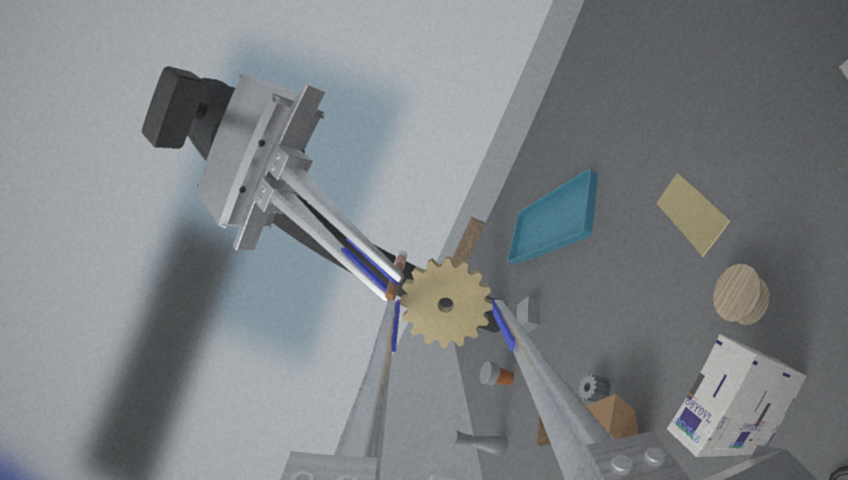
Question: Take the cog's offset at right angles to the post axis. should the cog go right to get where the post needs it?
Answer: no

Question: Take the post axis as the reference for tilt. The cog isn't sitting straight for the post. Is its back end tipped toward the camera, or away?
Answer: Toward

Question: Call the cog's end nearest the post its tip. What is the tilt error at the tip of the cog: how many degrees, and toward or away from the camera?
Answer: 3° away from the camera

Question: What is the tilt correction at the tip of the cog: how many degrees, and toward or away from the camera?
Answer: 3° toward the camera

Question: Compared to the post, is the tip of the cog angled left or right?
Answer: Right.

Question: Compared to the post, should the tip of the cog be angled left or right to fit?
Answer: Left.

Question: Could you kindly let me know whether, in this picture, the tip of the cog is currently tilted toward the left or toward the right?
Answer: The tip is tilted toward the right.
